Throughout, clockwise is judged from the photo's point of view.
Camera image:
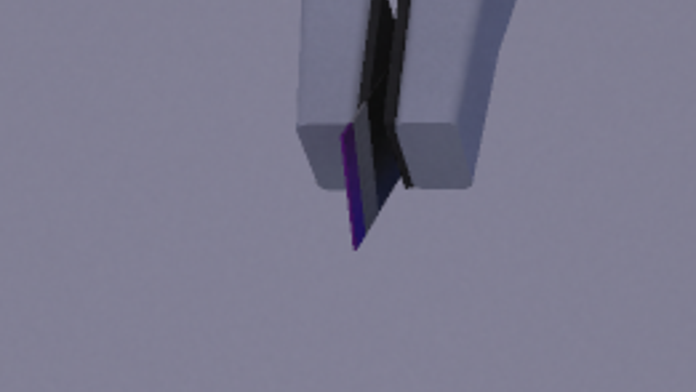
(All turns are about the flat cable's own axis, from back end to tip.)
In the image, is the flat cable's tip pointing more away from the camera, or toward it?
Toward
